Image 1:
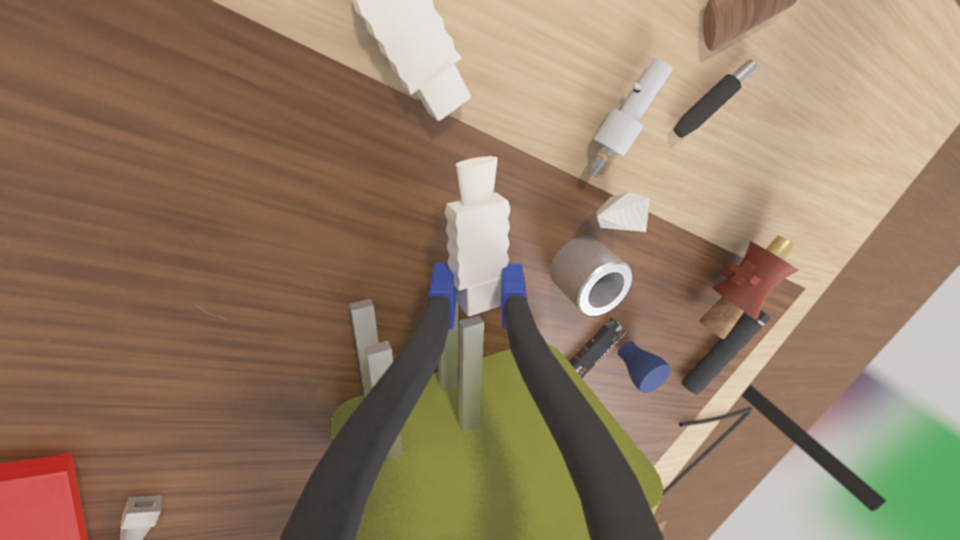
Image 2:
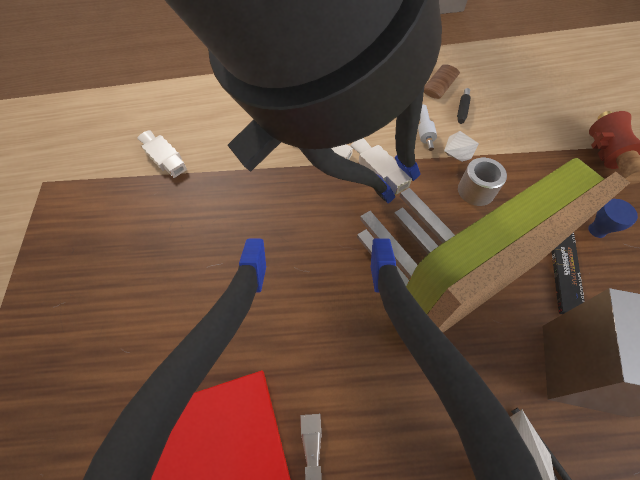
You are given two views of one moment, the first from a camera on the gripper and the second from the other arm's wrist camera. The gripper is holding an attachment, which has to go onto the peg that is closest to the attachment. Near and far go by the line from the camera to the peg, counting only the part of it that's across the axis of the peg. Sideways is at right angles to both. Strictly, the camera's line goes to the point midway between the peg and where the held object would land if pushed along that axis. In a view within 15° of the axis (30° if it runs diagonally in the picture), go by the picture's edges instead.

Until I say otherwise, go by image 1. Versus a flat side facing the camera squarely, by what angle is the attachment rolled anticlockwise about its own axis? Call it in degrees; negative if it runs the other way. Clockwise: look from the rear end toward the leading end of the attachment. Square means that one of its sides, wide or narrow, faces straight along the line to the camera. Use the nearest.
+27.5

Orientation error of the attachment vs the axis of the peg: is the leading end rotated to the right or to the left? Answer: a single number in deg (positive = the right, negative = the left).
+2.2

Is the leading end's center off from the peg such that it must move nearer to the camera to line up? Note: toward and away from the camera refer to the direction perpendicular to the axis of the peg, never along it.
Yes

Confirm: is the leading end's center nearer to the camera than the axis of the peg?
No

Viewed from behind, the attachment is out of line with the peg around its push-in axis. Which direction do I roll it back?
Clockwise

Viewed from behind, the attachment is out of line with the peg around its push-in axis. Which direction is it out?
Counterclockwise

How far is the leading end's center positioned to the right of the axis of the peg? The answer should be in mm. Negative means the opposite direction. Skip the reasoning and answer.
+2.5

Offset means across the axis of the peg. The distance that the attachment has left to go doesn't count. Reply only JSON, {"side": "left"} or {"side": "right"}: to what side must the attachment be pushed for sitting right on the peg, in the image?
{"side": "left"}

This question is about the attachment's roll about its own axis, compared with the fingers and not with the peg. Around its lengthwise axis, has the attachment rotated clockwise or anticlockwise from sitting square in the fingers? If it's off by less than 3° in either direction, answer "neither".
Anticlockwise

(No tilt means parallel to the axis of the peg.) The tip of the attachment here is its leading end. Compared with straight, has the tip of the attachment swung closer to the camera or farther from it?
closer
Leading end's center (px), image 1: [479, 304]
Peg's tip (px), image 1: [471, 321]
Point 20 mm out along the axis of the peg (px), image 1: [472, 275]
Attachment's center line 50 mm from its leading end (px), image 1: [477, 169]
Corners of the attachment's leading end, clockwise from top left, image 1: [456, 302], [488, 291], [501, 305], [468, 317]
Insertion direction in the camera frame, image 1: [-0.03, 0.82, 0.57]
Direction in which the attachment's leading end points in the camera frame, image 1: [0.01, 0.84, 0.54]
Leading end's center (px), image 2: [403, 187]
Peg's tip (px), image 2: [404, 192]
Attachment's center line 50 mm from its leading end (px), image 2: [359, 144]
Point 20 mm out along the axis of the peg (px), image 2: [386, 172]
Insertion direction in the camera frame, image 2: [0.55, 0.73, -0.40]
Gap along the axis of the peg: 4.8 mm
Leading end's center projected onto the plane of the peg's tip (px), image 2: [408, 191]
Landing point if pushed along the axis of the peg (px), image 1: [478, 314]

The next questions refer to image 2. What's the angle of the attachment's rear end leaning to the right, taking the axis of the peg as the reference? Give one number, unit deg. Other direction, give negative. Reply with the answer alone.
-2.4

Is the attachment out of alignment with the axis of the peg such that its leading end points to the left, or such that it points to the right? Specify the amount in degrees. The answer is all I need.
Right, 2.4°
